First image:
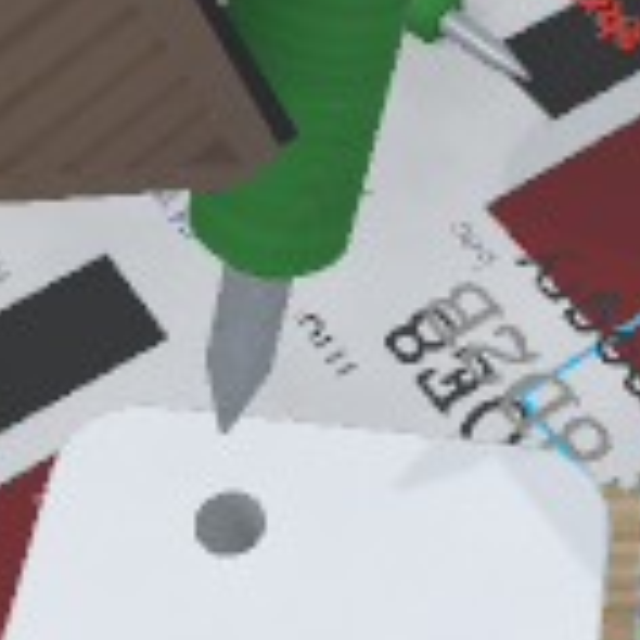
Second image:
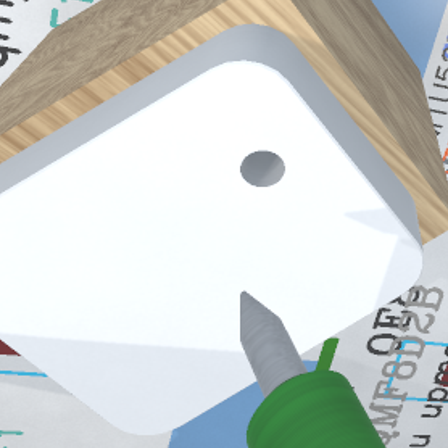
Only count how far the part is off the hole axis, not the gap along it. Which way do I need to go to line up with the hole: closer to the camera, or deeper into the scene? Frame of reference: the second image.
Closer to the camera.
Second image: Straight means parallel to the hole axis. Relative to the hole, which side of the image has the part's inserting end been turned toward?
Left
